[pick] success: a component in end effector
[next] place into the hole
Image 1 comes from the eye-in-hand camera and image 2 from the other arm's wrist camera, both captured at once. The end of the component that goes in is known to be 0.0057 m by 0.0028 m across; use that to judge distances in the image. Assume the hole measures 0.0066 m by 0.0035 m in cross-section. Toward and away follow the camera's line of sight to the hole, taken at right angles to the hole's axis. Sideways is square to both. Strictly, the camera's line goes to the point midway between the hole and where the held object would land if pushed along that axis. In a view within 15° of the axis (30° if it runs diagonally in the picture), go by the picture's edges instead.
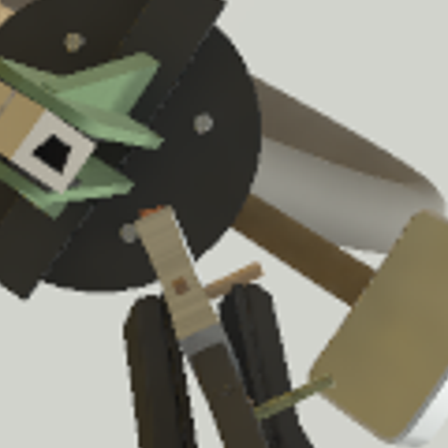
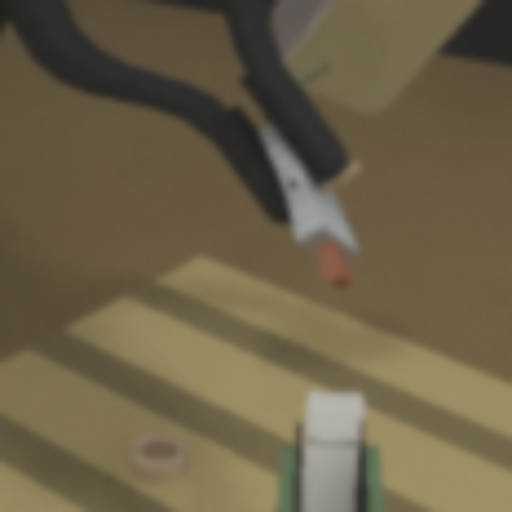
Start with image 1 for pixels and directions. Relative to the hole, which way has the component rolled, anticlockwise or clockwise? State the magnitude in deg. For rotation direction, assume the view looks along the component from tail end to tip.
Unclear from this view: probably between 36° clockwise and 7° clockwise. I'd look again from closer, or from another side.
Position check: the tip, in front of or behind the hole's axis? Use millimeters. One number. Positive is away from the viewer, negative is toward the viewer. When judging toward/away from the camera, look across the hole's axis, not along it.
5.5
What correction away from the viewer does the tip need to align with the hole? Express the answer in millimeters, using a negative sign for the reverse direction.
-5.5
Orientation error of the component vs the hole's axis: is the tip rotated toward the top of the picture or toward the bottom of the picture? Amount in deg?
22° up
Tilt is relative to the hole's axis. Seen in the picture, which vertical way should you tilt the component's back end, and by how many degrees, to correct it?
Up, 22°
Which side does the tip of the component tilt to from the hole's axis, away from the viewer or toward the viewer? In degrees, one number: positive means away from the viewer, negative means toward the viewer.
12
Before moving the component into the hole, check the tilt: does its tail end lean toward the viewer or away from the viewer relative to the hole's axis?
Toward
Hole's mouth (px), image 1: (54, 152)
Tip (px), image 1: (155, 219)
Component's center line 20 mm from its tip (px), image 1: (197, 324)
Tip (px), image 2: (342, 282)
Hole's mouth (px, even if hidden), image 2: (338, 399)
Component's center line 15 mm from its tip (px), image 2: (313, 201)
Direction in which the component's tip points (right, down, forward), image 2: [0.30, 0.91, -0.28]
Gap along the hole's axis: 17.4 mm
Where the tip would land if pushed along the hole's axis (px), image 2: (334, 393)
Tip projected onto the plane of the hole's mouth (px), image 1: (77, 169)
